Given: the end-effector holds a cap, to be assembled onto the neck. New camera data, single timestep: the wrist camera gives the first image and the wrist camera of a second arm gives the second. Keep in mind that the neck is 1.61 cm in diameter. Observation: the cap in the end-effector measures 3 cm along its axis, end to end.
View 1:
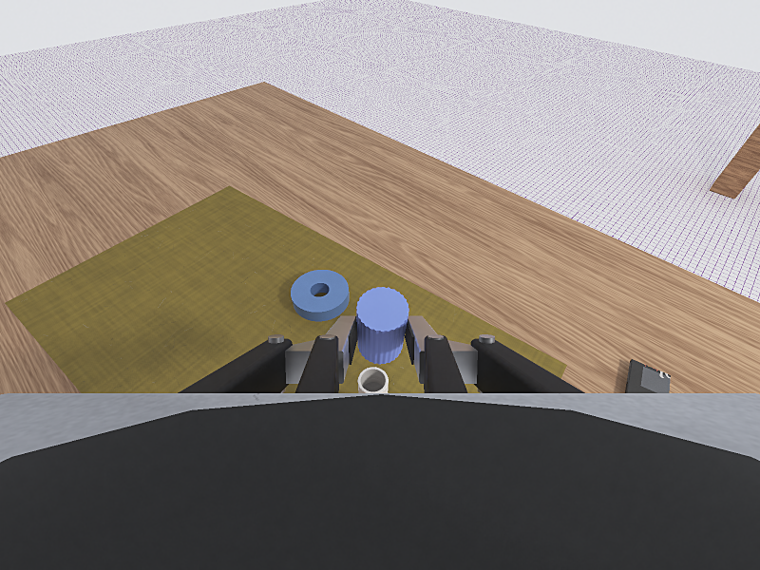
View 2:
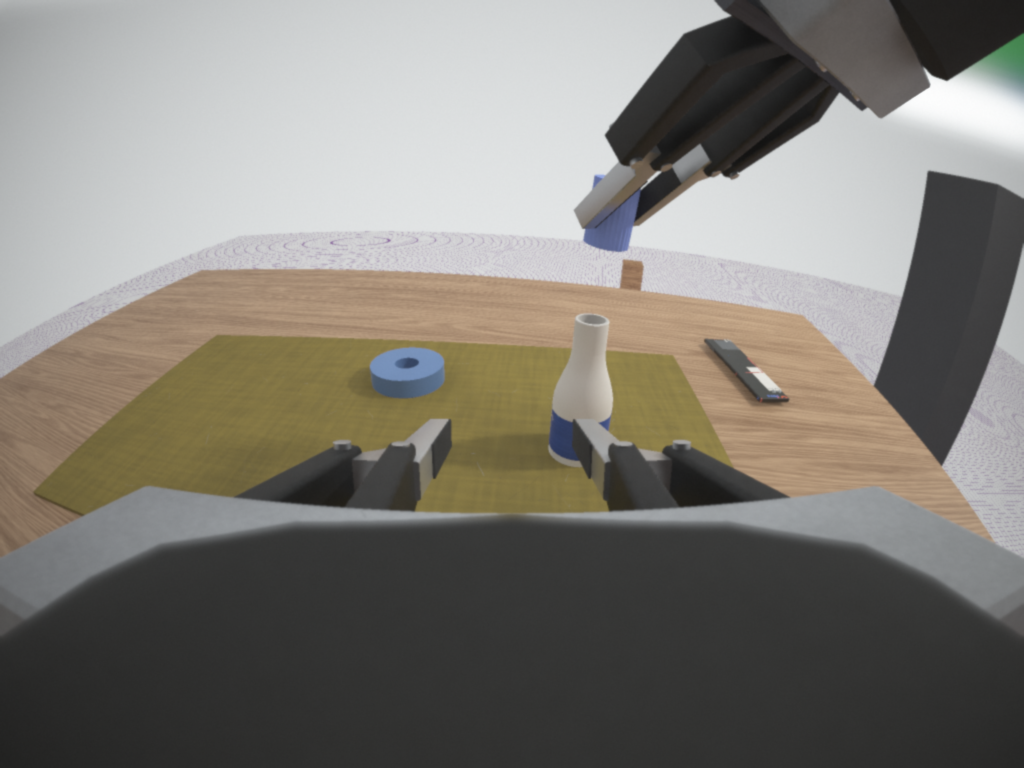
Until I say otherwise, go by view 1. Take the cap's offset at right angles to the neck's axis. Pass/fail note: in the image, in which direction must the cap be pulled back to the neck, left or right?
Left

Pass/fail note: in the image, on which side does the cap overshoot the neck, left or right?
Right

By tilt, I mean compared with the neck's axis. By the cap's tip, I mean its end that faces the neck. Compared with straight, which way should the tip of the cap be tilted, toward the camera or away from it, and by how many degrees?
Toward the camera, 7°
